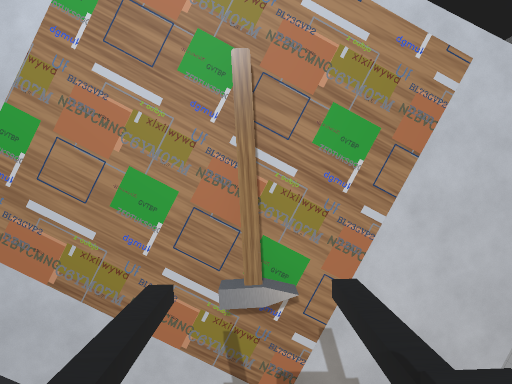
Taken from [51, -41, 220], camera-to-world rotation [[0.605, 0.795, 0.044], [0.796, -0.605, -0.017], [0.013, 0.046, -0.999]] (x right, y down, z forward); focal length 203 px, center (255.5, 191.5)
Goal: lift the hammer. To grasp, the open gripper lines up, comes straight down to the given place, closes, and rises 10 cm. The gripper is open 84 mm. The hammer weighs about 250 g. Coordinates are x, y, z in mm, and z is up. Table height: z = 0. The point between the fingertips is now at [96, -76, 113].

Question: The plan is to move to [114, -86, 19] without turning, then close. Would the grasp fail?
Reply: Yes.
